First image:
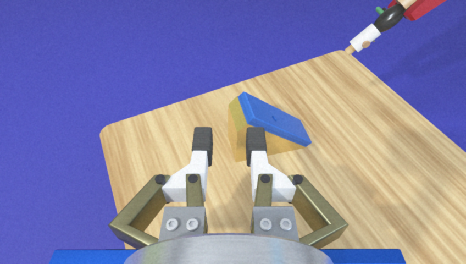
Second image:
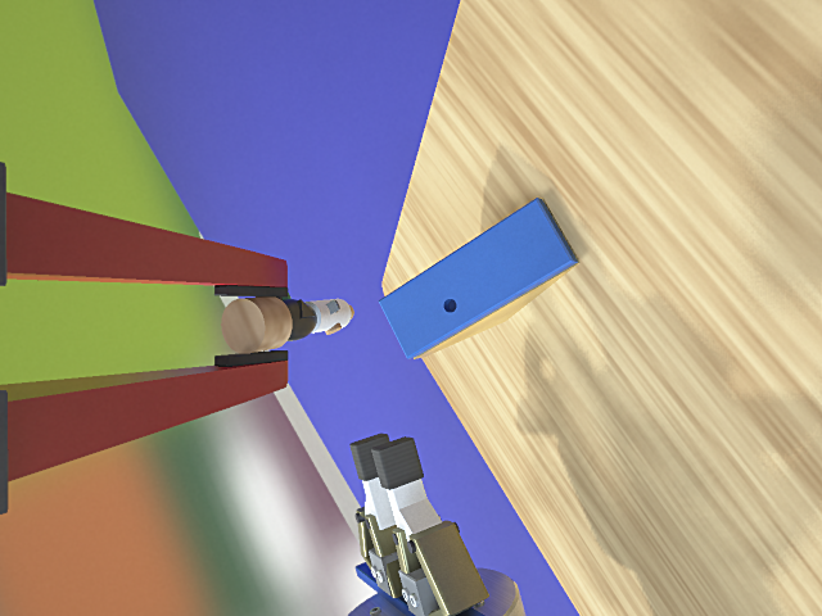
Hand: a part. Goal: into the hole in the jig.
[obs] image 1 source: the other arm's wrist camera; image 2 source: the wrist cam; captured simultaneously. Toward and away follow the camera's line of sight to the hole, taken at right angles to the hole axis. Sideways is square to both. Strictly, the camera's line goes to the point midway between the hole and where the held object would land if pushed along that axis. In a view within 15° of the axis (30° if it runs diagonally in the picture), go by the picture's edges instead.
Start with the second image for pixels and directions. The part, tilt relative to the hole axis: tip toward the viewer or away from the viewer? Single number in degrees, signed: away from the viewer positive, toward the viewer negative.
0
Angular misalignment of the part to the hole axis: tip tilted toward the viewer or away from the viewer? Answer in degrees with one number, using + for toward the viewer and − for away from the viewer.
0
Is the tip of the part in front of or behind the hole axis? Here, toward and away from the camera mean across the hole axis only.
behind
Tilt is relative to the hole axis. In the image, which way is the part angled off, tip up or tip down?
Tip up
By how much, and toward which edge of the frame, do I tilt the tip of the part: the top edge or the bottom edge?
2° toward the bottom edge
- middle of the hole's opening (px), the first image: (274, 118)
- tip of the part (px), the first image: (346, 52)
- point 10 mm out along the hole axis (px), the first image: (283, 110)
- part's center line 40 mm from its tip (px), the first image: (409, 2)
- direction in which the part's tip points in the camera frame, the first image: [-0.65, 0.55, 0.53]
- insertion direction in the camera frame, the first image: [-0.65, 0.57, 0.50]
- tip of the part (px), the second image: (347, 312)
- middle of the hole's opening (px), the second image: (450, 305)
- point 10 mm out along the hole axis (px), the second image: (439, 306)
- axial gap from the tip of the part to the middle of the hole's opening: 67.9 mm
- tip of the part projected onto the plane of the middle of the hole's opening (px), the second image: (441, 305)
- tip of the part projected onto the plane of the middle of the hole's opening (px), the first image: (271, 115)
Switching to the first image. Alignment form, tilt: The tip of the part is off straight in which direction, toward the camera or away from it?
The tip is off straight by 2° away from the camera.
